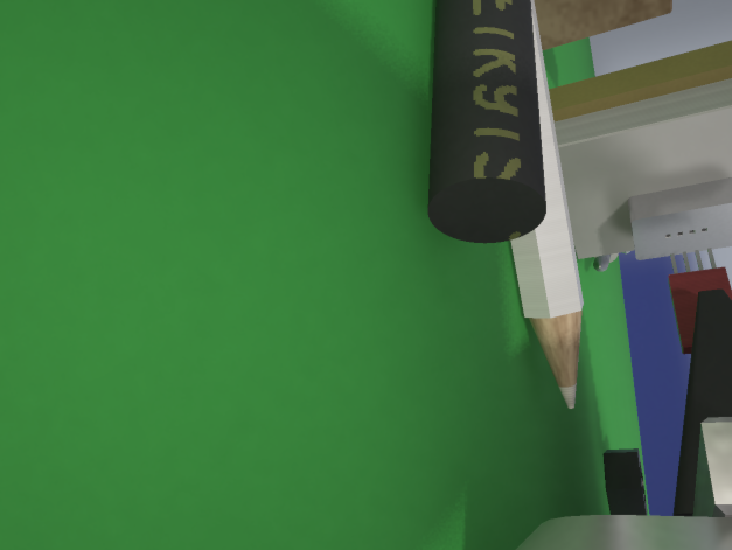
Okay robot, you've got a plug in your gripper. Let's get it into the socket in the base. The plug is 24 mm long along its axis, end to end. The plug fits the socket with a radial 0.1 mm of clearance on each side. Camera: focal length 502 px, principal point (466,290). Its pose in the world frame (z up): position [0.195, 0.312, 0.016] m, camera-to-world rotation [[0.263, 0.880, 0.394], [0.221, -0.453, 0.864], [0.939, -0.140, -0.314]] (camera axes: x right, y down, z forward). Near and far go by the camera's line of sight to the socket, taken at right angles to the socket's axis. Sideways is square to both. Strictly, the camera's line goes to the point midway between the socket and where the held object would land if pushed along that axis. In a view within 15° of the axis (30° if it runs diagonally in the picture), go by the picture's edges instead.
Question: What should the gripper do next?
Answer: It's lined up and straight, so guide it straight in.

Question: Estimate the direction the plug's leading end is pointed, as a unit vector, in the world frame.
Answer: [-0.49, 0.87, 0.00]

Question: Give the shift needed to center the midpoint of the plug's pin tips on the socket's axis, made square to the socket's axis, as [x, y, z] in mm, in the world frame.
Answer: [0.0, 0.0, 0.0]

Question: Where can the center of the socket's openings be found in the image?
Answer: (686,233)

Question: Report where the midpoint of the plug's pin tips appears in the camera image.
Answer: (690,251)

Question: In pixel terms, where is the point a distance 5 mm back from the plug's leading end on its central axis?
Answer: (694,270)

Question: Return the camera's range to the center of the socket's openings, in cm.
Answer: 12.5 cm

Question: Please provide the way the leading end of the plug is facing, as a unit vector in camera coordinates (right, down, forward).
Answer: [0.06, -0.83, 0.56]

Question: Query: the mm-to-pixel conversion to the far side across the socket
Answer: 2.7

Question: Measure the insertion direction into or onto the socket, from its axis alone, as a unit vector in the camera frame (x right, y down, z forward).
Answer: [0.06, -0.82, 0.56]

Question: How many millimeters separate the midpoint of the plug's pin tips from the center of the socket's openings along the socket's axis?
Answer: 5.5 mm

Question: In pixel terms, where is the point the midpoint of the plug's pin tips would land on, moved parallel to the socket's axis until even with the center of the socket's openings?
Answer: (686,233)

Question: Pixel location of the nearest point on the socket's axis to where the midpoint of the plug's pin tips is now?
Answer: (690,251)

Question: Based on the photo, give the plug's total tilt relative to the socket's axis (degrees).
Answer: 0°
